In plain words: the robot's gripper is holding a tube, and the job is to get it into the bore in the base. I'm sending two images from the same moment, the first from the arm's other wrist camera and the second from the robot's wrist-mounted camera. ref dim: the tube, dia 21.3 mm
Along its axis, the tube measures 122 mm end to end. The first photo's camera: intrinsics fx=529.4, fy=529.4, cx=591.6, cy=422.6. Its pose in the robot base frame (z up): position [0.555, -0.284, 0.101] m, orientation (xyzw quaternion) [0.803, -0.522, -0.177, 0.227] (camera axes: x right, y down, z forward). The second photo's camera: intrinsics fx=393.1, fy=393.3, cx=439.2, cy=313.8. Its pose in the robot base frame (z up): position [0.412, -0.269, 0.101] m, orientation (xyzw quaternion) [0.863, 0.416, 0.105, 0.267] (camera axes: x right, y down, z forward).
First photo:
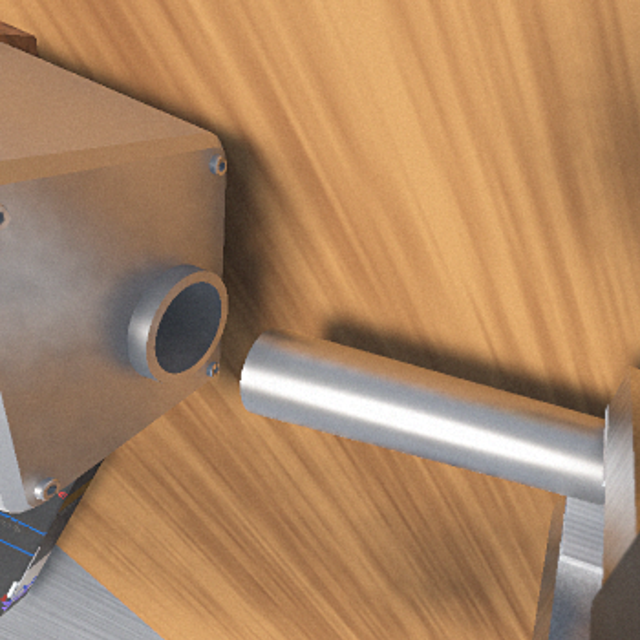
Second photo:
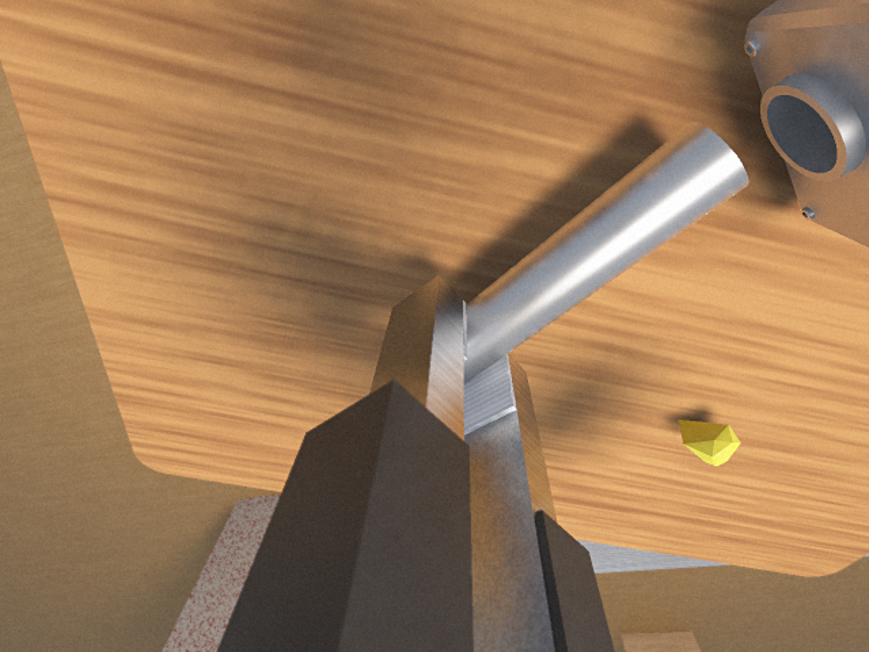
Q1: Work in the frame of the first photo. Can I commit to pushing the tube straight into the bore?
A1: No. Swing the tube's tail end 5 degrees down in the image and 4 degrees away from the camera, pivoting on its tip. Shift the tube 3.0 mm up in the image and 5.8 mm towards the camera. Then slide it straight in.
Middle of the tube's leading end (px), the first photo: (267, 370)
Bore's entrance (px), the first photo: (190, 328)
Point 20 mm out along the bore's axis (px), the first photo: (283, 362)
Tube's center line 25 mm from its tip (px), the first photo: (374, 399)
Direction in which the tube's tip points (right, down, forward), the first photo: [-0.96, -0.27, -0.12]
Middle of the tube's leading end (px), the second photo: (717, 155)
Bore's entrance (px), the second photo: (799, 135)
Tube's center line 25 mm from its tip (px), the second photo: (627, 222)
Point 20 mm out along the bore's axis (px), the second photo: (712, 188)
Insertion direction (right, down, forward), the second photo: [0.77, -0.51, -0.37]
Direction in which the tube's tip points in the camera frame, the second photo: [0.70, -0.58, -0.41]
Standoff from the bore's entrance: 15.5 mm
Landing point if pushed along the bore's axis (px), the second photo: (784, 111)
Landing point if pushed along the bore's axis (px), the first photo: (198, 345)
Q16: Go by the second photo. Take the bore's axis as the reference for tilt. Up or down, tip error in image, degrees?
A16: Up 5°
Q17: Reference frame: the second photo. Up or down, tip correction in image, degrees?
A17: Down 5°
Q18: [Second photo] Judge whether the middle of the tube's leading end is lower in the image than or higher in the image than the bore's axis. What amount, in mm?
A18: 6.5 mm higher
